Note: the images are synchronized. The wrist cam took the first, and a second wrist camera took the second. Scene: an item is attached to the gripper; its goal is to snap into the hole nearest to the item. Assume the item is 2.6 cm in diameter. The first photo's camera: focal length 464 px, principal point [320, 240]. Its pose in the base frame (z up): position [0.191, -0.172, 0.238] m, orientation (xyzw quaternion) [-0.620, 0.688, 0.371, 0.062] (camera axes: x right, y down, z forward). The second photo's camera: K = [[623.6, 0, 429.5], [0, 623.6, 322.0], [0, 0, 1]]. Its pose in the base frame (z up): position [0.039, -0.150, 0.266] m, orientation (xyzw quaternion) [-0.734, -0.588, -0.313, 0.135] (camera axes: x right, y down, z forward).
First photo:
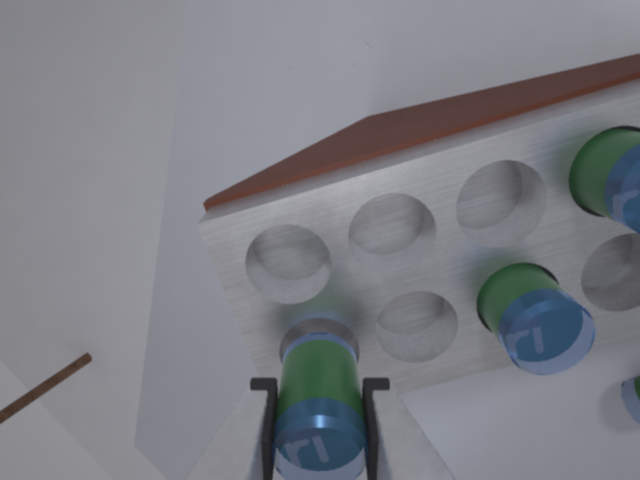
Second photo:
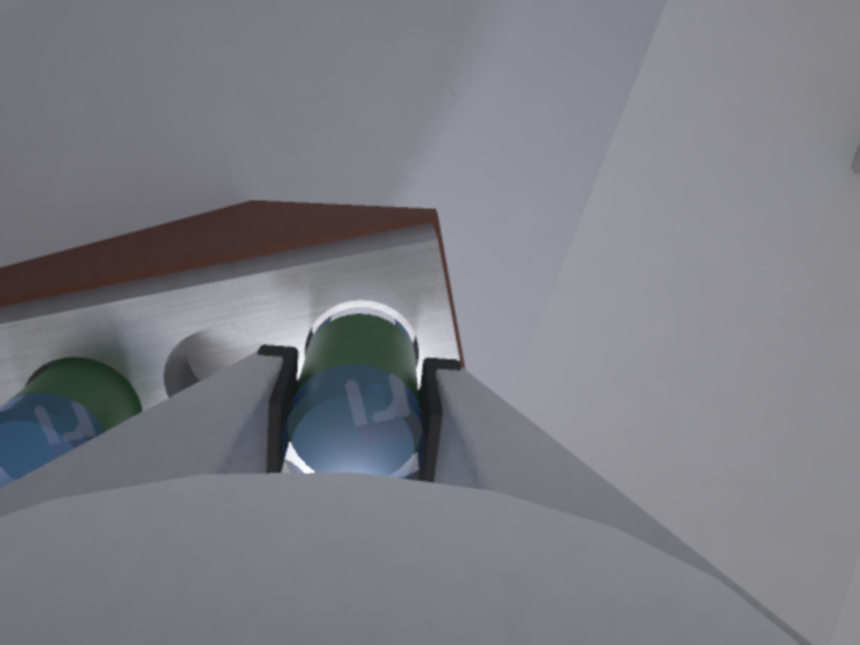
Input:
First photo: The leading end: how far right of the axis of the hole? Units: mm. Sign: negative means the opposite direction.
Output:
0.1

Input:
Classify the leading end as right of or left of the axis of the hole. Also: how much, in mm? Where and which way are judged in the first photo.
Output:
right, 0.1 mm

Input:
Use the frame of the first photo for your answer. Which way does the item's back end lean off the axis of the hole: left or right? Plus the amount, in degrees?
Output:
0 degrees

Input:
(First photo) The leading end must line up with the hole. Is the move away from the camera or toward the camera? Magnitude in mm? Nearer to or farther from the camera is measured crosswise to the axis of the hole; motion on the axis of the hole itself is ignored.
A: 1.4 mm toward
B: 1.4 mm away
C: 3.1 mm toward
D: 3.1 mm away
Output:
A

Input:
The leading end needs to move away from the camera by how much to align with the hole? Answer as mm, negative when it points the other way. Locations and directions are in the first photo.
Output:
-1.4

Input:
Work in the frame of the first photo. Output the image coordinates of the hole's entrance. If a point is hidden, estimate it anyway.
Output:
[319, 353]

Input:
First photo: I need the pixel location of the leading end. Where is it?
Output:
[319, 361]

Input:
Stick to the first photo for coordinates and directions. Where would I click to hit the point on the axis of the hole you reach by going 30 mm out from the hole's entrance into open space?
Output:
[319, 410]

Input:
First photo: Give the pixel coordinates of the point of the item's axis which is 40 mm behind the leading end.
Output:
[320, 446]

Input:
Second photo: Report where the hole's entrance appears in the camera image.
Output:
[362, 354]

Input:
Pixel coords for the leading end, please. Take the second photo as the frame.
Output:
[361, 354]

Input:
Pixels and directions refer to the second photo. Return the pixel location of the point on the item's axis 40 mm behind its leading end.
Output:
[354, 437]

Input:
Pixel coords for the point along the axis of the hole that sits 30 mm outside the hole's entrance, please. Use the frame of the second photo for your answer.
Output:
[357, 411]

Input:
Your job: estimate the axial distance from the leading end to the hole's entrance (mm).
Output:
2.8 mm

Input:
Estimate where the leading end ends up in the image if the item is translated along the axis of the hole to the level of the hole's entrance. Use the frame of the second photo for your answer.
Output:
[362, 349]

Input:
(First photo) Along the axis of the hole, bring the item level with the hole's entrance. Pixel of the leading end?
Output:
[319, 356]
